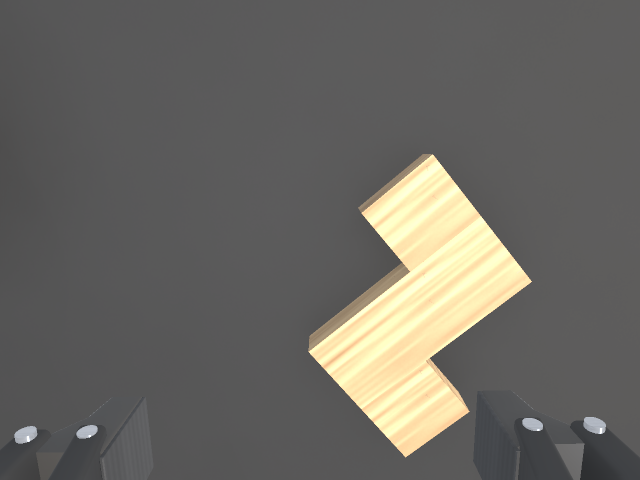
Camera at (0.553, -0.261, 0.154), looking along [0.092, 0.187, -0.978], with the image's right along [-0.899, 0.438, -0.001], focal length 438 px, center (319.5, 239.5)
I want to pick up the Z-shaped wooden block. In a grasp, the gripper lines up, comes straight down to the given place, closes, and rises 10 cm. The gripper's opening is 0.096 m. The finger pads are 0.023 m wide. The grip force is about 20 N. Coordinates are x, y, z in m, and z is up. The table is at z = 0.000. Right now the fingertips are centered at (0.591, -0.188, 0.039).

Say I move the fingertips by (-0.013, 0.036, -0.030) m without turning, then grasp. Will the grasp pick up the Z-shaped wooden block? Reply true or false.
false

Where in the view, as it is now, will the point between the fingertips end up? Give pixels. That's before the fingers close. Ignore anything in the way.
(387, 441)

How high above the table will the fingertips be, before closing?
0.009 m

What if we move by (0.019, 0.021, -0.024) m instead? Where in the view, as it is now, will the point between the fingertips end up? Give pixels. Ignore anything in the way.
(292, 454)

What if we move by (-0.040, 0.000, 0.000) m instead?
(437, 375)
